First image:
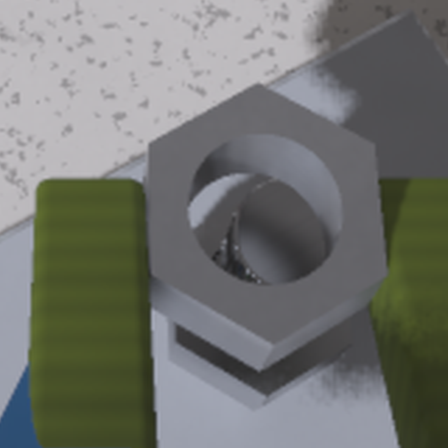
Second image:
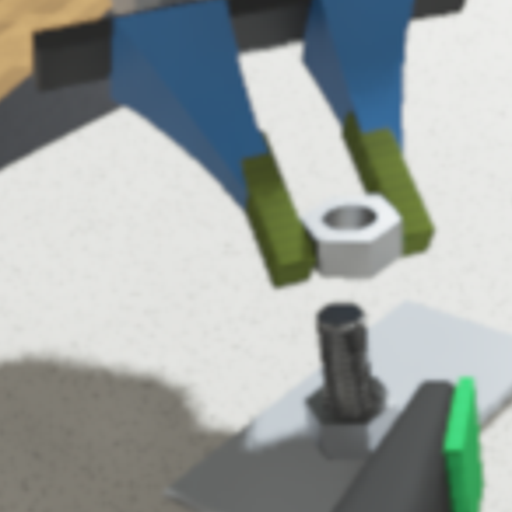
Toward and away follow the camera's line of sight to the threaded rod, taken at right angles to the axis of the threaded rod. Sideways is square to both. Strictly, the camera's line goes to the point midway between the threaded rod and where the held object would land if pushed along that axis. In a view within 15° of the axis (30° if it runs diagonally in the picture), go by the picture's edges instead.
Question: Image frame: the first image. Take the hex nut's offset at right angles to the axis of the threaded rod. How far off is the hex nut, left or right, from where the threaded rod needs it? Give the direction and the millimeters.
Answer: 2.4 mm left
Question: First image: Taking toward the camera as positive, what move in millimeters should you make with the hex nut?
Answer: -5.1 mm
